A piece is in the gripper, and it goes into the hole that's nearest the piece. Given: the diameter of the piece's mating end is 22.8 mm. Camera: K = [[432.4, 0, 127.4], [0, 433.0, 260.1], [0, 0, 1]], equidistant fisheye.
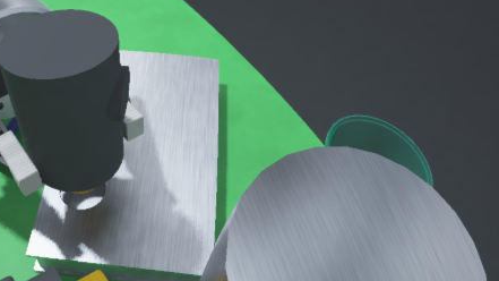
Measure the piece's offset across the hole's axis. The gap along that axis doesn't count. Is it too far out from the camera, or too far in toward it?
Too far in toward the camera, 3.9 mm.
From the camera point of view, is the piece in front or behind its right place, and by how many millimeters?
In front, 3.9 mm
